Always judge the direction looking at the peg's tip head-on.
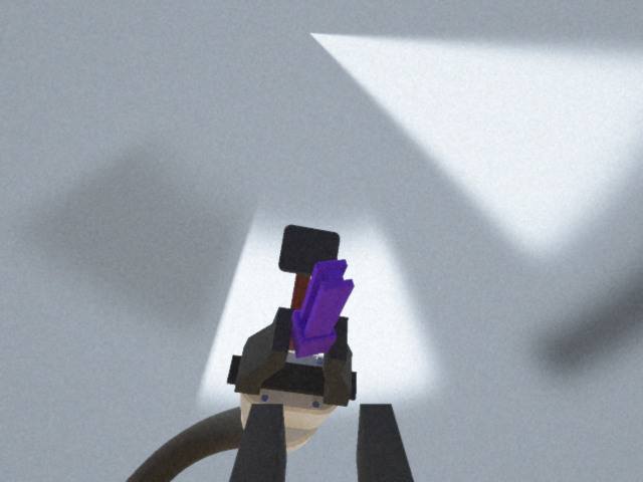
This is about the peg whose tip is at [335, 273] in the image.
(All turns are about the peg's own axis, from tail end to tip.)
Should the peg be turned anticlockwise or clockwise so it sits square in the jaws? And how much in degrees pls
19.4 degrees clockwise
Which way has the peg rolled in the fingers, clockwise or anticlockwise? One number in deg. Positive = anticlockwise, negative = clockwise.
19.4
